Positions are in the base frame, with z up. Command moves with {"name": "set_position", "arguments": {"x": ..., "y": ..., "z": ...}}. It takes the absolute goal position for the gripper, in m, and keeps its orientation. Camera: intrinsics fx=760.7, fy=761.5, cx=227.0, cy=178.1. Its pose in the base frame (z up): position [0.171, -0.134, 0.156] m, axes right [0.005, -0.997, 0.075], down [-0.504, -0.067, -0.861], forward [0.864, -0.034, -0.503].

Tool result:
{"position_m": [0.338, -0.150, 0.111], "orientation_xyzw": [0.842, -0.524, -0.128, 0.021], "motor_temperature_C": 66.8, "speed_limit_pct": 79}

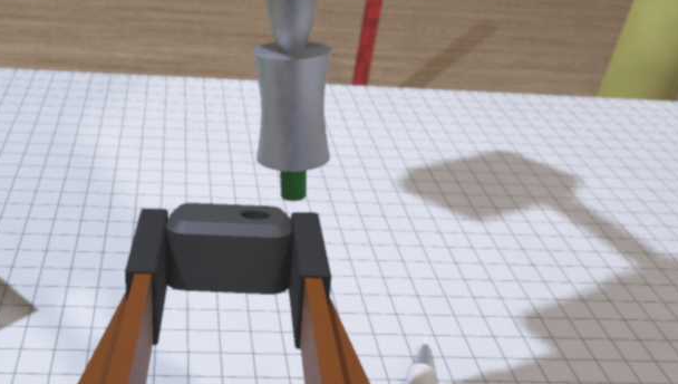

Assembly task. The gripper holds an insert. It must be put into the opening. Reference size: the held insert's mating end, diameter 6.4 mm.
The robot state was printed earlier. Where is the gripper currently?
[0.338, -0.150, 0.111]

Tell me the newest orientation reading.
[0.842, -0.524, -0.128, 0.021]
